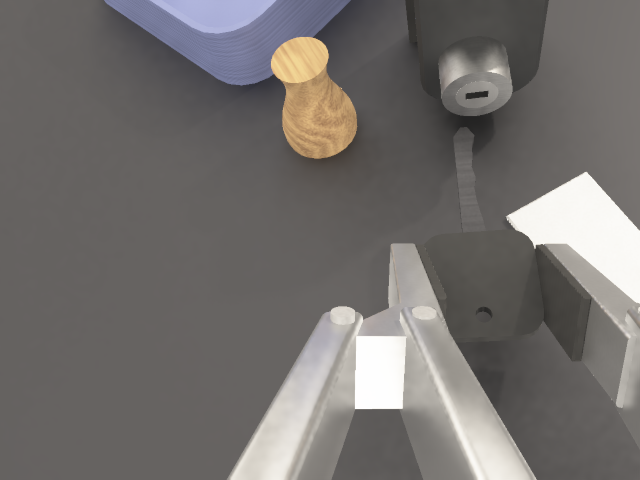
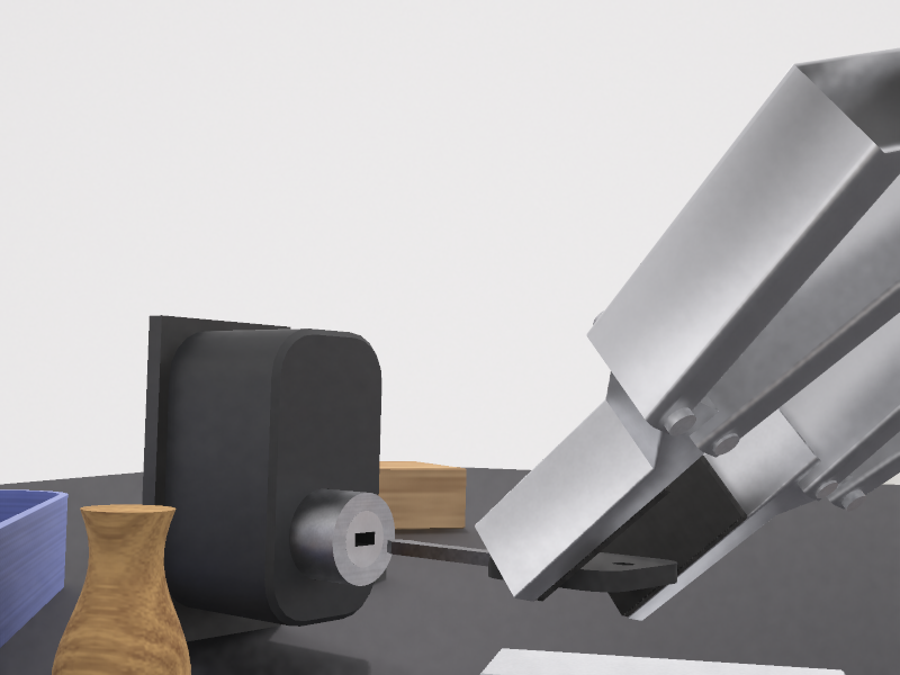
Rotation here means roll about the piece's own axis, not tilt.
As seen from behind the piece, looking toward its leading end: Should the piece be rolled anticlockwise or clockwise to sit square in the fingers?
Clockwise
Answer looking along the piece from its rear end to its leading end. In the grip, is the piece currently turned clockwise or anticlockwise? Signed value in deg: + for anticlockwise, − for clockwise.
11
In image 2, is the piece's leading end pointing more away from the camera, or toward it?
Away
